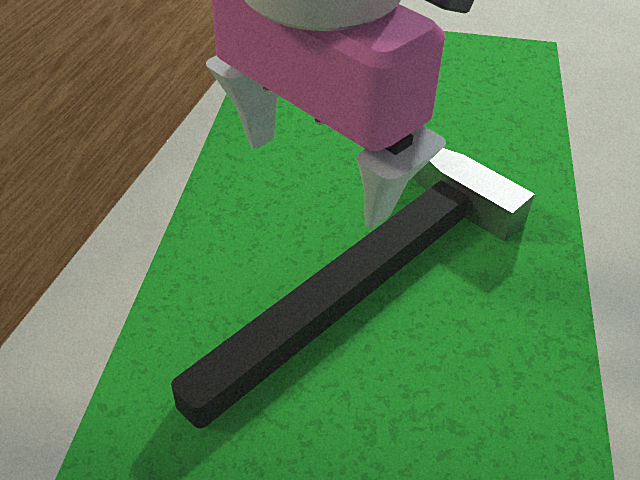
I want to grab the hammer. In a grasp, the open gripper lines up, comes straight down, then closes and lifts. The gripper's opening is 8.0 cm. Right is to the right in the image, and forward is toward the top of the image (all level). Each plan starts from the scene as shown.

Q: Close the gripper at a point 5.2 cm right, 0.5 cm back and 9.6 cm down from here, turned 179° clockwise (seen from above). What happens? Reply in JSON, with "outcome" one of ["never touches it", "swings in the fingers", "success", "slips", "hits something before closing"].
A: {"outcome": "hits something before closing"}

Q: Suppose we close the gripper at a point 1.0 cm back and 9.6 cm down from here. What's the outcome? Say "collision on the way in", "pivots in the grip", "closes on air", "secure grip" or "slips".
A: pivots in the grip

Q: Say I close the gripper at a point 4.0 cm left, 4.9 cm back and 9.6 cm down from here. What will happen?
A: It swings in the fingers, since they grip too far from its center of mass.
